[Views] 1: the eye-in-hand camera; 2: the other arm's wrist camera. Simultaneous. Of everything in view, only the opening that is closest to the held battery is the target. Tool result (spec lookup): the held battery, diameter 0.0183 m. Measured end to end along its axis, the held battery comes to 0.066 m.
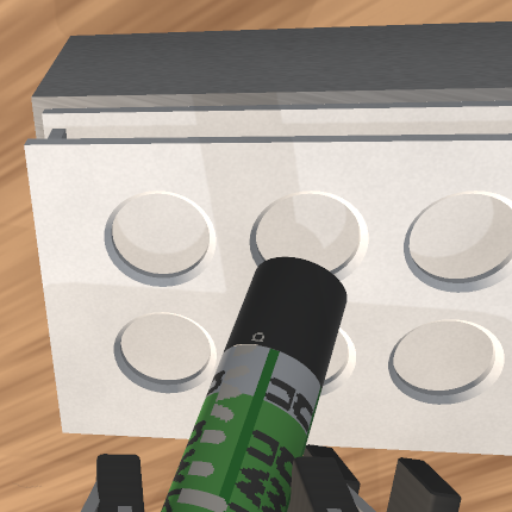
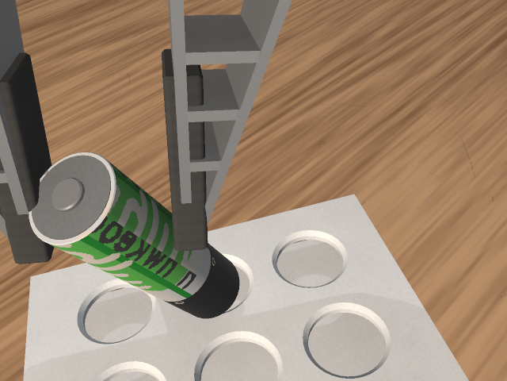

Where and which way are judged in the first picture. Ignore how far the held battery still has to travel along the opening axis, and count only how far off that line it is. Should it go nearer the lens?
Yes
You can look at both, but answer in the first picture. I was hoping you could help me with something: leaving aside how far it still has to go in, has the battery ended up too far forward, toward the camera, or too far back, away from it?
back
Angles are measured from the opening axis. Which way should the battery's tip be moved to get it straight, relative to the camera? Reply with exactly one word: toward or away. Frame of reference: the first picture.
away
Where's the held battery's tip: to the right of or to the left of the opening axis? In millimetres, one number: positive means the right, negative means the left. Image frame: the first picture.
-3.0
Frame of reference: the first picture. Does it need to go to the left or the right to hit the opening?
right
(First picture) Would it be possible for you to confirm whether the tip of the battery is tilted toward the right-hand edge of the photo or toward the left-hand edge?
It is tilted toward the right-hand edge.
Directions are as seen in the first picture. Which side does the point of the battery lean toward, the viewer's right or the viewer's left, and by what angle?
The viewer's right, 22°
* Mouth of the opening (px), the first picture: (308, 241)
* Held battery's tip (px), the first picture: (300, 287)
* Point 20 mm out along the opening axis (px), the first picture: (319, 301)
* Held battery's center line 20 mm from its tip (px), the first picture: (271, 371)
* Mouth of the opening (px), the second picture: (215, 282)
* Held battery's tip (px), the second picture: (209, 286)
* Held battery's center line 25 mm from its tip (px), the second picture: (170, 260)
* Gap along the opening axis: 6.7 mm
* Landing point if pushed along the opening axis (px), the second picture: (213, 300)
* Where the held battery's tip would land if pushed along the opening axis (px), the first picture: (297, 268)
